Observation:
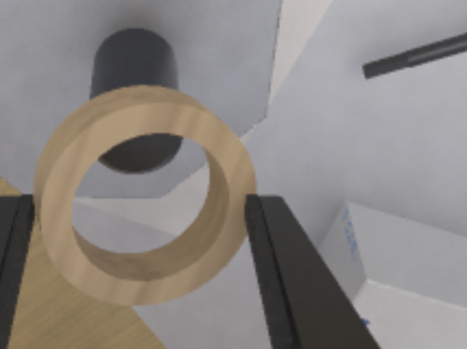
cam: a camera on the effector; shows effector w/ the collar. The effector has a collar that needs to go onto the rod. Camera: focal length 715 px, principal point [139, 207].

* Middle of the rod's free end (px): [134, 139]
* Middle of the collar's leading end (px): [137, 186]
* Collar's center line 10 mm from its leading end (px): [151, 208]
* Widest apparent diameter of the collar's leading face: 208 px
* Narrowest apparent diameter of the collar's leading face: 184 px
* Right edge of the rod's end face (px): [173, 139]
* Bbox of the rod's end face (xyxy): [95, 104, 173, 172]
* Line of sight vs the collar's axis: 27°
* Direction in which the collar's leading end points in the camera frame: [-0.24, -0.42, 0.88]
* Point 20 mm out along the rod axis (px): [133, 198]
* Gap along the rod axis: 11 mm
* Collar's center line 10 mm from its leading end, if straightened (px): [137, 218]
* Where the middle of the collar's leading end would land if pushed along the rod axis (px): [137, 155]

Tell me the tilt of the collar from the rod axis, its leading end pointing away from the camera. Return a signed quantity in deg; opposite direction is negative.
12

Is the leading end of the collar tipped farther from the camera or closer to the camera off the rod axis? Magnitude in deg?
Farther, 12°

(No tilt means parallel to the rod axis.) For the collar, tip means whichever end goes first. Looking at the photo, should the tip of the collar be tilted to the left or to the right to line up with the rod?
To the right.

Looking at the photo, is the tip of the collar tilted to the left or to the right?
To the left.

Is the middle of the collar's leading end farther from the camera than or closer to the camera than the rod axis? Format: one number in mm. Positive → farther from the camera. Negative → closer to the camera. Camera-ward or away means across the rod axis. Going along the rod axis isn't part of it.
4

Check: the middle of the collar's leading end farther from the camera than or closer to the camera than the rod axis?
Farther
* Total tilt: 18°
